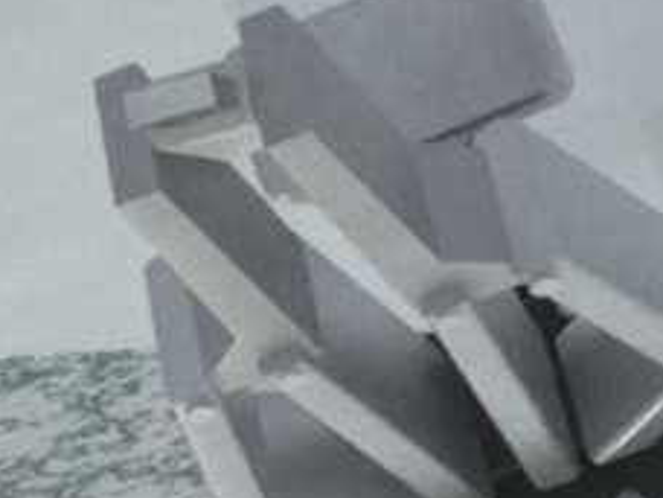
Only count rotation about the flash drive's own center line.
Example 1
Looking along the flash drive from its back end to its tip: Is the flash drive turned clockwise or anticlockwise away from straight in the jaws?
anticlockwise
